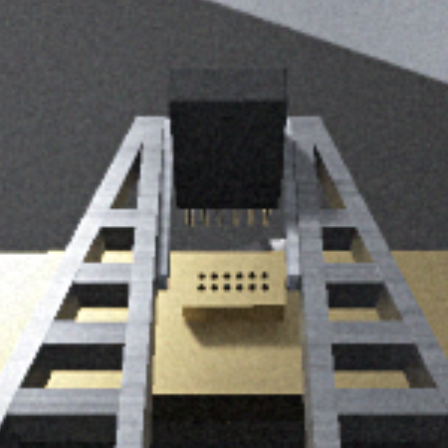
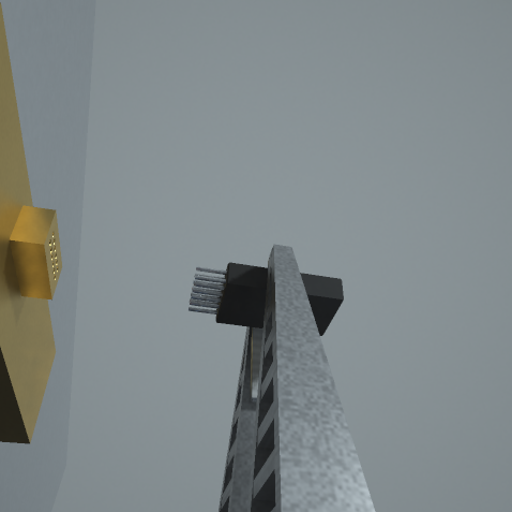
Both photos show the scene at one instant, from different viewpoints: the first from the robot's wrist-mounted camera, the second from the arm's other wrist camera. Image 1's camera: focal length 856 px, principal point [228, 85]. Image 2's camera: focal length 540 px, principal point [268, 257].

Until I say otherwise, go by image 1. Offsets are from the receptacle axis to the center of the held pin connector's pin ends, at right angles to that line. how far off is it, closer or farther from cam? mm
closer, 5 mm
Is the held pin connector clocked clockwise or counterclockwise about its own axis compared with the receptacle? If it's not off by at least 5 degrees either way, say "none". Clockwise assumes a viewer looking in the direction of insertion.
none
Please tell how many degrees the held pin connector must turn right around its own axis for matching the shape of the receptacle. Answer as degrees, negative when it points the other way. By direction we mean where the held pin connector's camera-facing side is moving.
0
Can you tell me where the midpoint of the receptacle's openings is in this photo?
[233, 281]
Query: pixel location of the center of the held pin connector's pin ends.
[228, 216]
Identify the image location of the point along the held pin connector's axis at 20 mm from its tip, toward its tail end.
[228, 146]
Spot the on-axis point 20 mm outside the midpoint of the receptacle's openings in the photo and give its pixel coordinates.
[232, 229]
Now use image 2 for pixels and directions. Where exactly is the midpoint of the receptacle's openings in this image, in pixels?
[54, 256]
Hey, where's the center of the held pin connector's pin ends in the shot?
[192, 289]
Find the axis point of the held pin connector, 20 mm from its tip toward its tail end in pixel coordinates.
[274, 300]
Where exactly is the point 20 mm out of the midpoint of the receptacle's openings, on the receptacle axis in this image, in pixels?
[141, 267]
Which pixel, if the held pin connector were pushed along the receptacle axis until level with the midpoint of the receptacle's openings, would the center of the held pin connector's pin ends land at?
[48, 271]
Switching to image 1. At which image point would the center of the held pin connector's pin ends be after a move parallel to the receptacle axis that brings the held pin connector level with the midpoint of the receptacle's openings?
[230, 304]
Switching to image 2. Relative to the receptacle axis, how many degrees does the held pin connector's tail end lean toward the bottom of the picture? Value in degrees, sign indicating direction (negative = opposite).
1
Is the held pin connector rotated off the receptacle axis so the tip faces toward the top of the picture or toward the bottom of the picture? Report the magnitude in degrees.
Up, 1 degree
